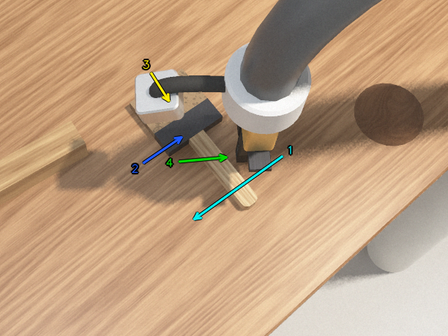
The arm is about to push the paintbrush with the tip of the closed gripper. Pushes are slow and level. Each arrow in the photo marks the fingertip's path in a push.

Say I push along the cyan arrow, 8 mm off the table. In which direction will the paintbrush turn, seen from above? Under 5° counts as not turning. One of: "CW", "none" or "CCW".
CW
